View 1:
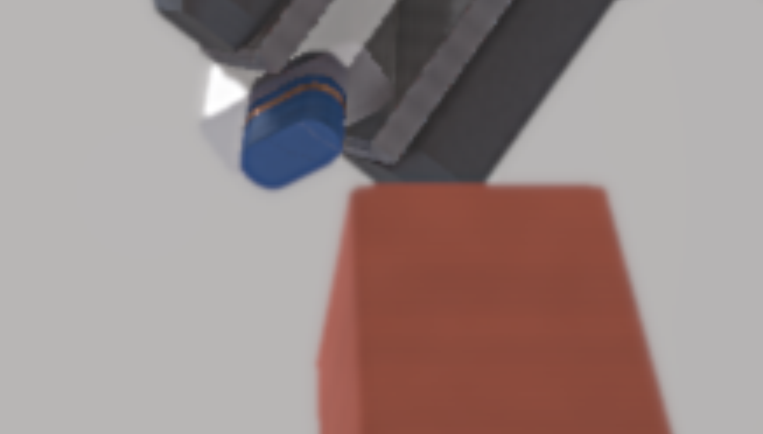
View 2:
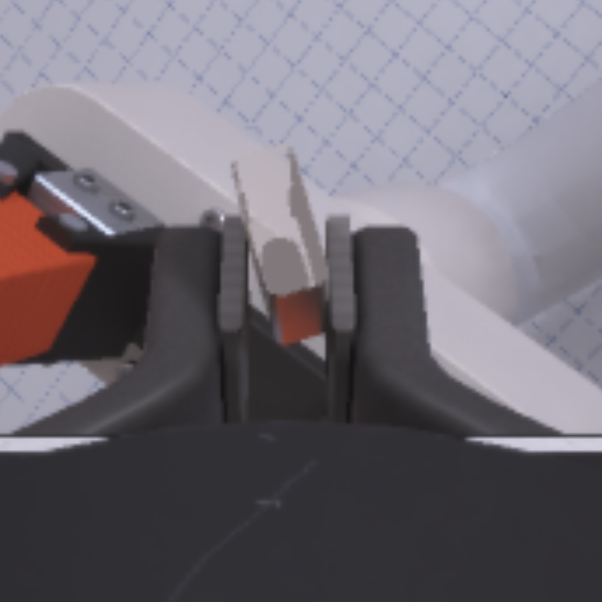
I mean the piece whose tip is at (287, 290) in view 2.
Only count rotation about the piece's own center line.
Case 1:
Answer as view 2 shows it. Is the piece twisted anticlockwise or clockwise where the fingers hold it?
Anticlockwise

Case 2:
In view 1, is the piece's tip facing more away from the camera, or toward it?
Toward
